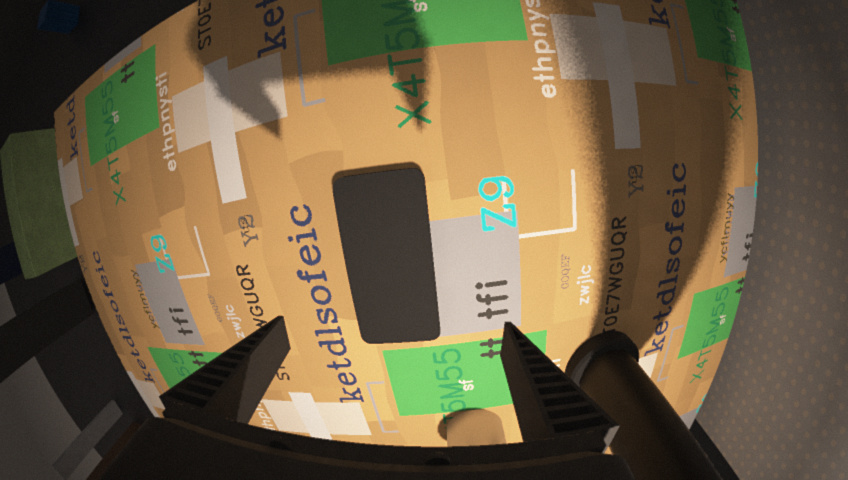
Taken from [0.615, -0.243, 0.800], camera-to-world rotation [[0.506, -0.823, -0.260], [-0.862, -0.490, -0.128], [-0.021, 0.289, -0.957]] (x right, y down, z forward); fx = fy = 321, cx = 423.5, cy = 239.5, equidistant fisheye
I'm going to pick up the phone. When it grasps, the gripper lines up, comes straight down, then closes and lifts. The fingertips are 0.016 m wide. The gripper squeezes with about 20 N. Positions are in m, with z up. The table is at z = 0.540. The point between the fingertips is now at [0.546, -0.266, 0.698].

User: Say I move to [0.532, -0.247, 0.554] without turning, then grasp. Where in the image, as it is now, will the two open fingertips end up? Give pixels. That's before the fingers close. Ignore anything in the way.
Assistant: [332, 239] and [436, 239]

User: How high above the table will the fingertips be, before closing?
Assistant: 0.014 m

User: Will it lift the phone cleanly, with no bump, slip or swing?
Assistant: No

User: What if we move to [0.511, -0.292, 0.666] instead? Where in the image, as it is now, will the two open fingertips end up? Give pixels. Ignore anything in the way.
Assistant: [333, 367] and [490, 371]

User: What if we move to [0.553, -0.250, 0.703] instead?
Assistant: [252, 307] and [480, 316]

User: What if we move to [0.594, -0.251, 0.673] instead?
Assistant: [318, 202] and [525, 202]

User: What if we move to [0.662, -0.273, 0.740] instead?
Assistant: [466, 15] and [758, 93]
